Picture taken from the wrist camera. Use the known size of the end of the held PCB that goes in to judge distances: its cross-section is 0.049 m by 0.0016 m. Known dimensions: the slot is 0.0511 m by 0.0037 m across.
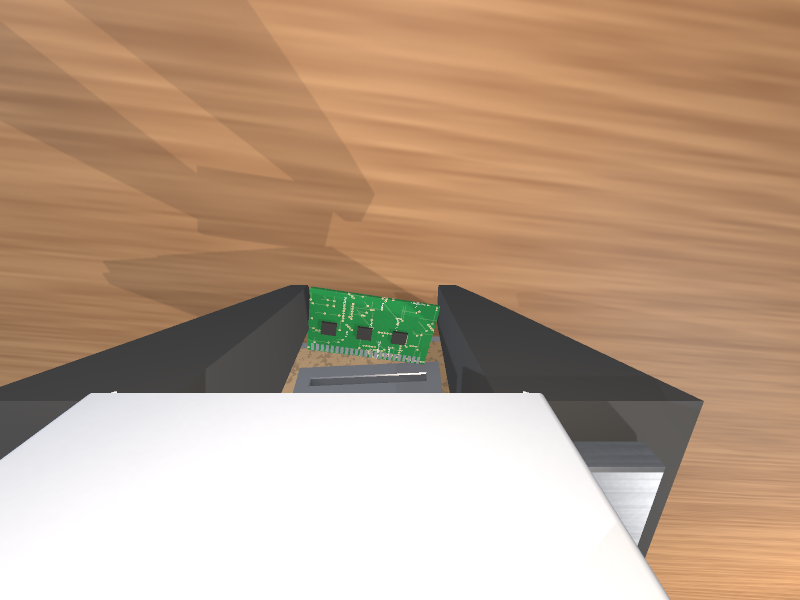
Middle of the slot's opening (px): (367, 379)
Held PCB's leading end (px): (366, 356)
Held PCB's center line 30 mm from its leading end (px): (376, 296)
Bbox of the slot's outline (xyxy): [309, 373, 425, 385]
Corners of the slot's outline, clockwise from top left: (310, 378), (425, 373), (425, 380), (309, 385)
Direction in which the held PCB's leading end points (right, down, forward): [-0.18, 0.83, 0.54]
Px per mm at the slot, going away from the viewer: 1.8
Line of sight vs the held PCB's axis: 48°
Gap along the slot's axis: 13.0 mm
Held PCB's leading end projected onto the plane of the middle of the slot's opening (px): (370, 376)
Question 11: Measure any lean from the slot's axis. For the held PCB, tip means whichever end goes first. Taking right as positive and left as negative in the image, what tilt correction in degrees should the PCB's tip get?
15°
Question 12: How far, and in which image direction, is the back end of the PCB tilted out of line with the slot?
15° to the right
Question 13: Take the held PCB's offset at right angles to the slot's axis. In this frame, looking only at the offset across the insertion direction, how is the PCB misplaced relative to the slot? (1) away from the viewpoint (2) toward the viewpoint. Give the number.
1
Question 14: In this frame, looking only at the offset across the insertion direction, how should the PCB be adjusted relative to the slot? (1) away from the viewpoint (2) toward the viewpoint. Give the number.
2
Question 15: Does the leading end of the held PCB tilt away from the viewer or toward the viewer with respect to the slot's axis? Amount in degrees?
Toward, 3°
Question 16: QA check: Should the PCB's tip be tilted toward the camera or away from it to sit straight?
The tip should be tilted 3° away from the camera.
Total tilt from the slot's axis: 15°
